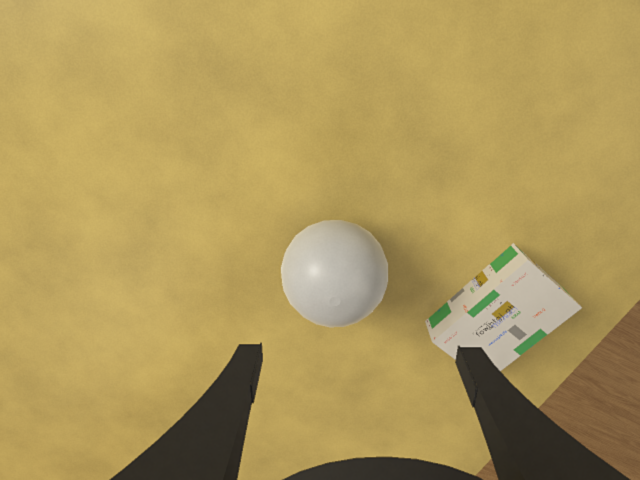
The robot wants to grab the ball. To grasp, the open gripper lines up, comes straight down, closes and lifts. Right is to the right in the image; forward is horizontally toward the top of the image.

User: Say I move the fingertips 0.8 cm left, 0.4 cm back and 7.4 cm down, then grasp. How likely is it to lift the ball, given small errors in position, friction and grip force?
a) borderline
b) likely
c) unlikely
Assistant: c
